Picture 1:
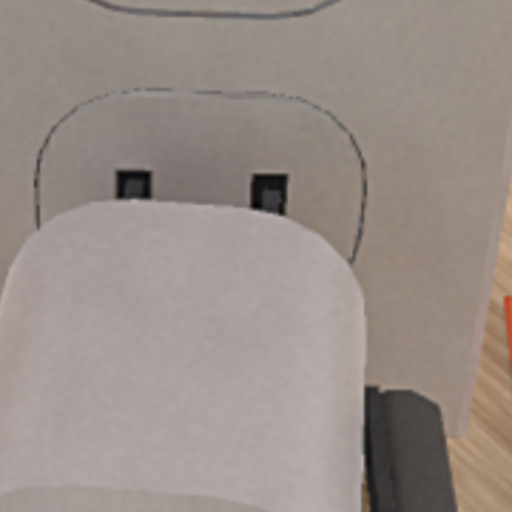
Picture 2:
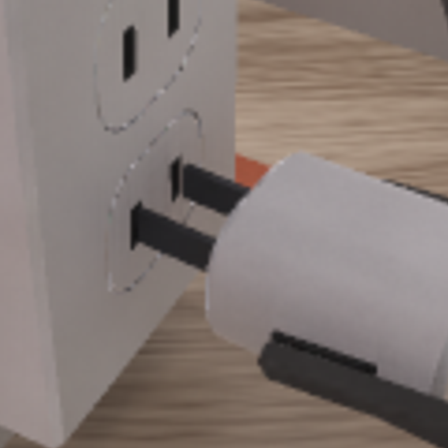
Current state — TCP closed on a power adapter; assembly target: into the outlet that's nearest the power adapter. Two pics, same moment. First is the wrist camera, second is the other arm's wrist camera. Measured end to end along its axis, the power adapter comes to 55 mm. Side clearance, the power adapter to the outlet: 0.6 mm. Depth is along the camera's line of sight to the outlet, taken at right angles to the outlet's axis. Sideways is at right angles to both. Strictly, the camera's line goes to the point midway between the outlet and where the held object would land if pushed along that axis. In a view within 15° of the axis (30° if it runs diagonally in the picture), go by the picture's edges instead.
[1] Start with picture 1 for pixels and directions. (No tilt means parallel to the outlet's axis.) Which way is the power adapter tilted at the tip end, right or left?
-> Right

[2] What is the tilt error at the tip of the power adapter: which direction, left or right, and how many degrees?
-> Right, 5°
